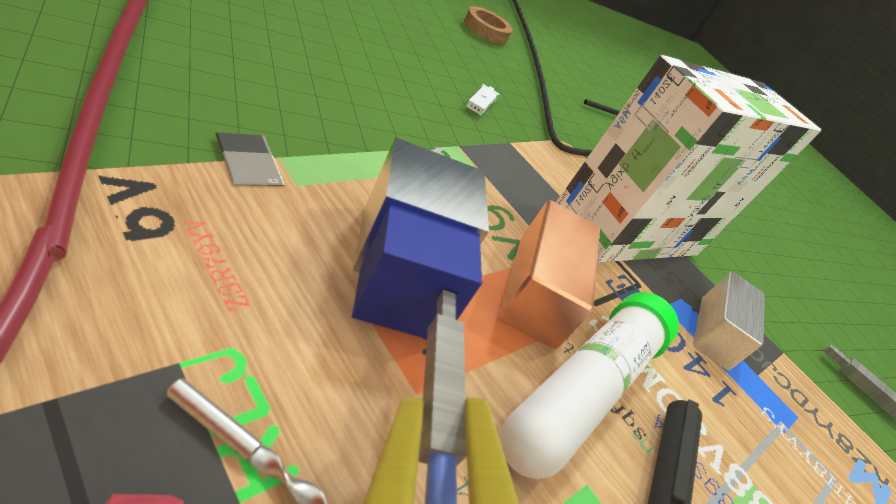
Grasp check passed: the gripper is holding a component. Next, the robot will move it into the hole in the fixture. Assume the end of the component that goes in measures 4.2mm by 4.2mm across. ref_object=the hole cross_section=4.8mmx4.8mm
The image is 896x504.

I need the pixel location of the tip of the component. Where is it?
(446, 295)
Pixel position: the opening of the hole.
(447, 295)
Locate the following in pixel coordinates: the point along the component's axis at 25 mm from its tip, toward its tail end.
(444, 362)
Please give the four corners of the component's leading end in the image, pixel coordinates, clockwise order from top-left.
(443, 289), (455, 293), (449, 302), (437, 298)
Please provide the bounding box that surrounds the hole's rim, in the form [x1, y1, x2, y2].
[437, 288, 457, 302]
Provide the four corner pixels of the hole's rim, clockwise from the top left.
(443, 288), (457, 292), (451, 302), (437, 298)
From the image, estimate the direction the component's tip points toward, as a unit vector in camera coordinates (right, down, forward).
[0.01, -0.67, 0.74]
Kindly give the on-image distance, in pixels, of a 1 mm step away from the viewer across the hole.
2.2
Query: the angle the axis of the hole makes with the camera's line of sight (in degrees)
47
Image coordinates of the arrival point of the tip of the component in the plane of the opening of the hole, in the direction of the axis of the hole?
(446, 295)
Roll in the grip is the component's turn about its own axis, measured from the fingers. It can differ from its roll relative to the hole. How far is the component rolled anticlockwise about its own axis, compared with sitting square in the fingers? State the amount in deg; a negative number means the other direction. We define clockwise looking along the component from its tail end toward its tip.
-26
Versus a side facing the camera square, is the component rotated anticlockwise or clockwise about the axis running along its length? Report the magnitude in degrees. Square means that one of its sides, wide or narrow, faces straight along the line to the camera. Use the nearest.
24 degrees clockwise
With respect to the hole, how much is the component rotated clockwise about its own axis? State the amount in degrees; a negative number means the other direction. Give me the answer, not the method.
+2
